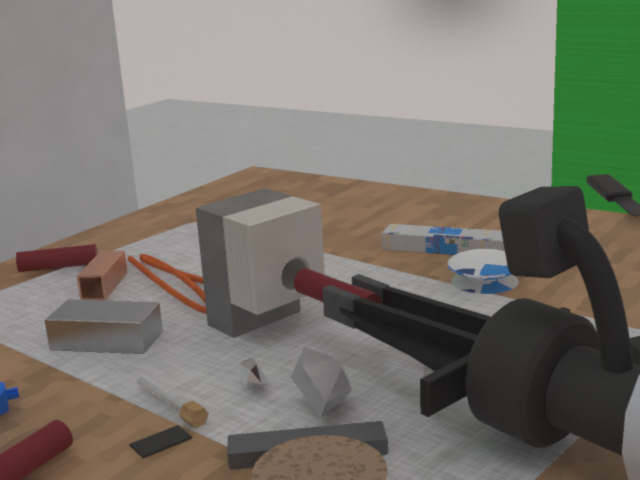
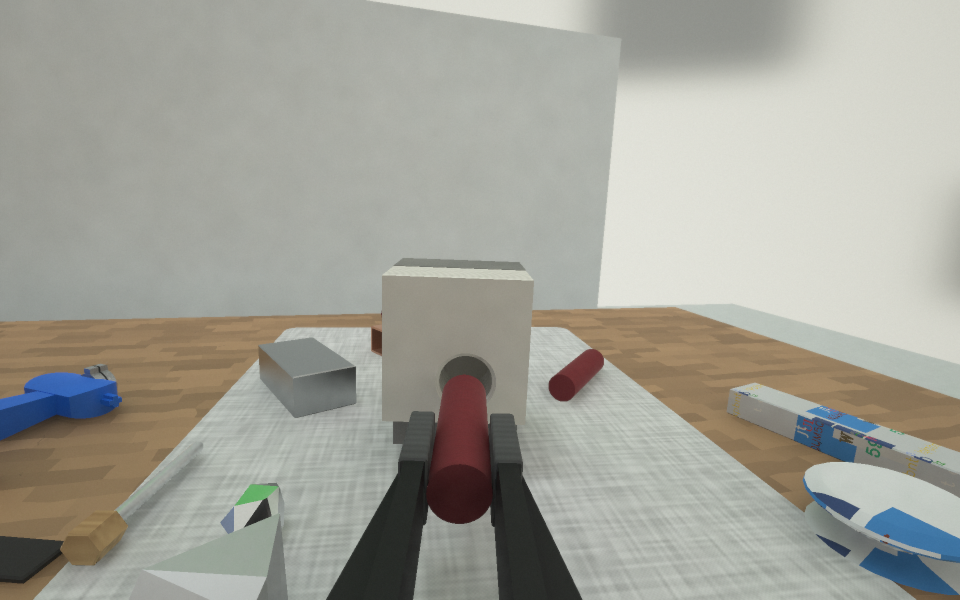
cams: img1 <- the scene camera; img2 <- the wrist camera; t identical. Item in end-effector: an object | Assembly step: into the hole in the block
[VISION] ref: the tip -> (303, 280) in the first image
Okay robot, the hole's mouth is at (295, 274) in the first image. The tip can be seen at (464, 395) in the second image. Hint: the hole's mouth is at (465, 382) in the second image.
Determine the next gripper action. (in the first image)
Shift the object 1.8 mm up in the image. Then slide it straight in.
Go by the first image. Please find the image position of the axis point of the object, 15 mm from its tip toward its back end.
(319, 286)
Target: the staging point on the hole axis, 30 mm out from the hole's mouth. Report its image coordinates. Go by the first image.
(326, 286)
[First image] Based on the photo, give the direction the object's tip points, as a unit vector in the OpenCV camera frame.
[-0.66, -0.22, 0.72]
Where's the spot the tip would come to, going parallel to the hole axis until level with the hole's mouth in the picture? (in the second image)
(464, 387)
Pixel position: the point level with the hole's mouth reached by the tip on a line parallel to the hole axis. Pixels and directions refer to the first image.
(295, 277)
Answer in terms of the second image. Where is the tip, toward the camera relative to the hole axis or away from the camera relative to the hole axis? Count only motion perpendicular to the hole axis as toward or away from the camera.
away
